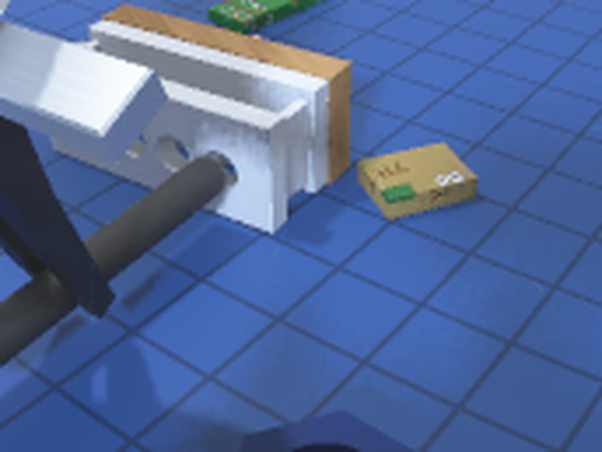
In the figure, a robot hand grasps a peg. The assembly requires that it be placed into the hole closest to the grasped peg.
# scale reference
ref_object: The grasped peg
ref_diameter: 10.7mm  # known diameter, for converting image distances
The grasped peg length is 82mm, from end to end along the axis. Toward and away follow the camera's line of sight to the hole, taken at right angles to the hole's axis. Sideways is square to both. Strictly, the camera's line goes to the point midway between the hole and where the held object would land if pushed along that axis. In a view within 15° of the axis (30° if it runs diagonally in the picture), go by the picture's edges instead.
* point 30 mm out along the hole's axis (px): (144, 230)
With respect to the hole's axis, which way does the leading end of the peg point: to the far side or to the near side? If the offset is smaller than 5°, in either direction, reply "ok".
ok
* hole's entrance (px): (219, 170)
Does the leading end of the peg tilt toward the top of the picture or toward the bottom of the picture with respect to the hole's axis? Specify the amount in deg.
down, 1°
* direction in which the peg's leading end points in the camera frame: [0.52, -0.38, 0.76]
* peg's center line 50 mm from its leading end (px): (70, 281)
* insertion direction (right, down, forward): [0.50, -0.39, 0.78]
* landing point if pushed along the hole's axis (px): (217, 168)
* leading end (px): (209, 174)
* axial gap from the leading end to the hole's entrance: 4 mm
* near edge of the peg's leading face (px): (220, 166)
